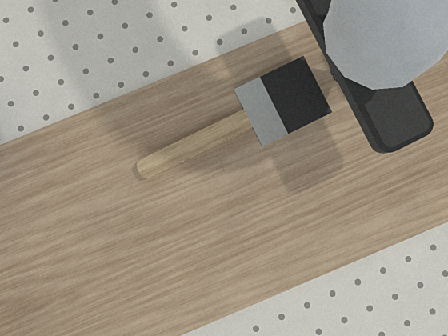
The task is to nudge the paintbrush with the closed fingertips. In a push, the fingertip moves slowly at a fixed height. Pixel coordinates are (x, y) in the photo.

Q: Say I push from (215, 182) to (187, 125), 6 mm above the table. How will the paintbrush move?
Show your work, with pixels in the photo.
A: In the photo, it goes mostly up.
The center of mass is at (250, 116).
The push's line passes left of the center of mass.
Pushing up, left of the center of mass, turns it clockwise.
Answer: It slides, and turns clockwise by about 20° (seen from above).
